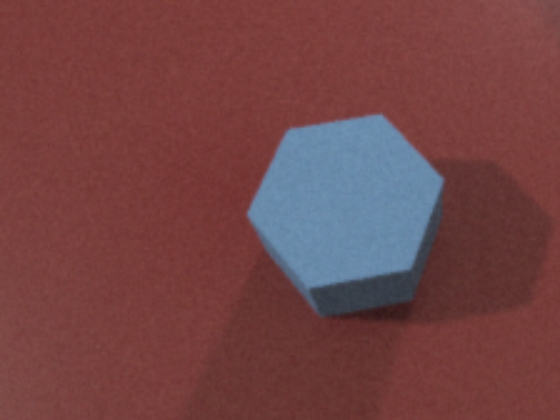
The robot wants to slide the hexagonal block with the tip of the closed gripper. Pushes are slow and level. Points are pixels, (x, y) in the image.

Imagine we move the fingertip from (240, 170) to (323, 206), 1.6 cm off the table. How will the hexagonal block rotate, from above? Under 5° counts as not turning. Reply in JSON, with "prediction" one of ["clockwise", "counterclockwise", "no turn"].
{"prediction": "no turn"}
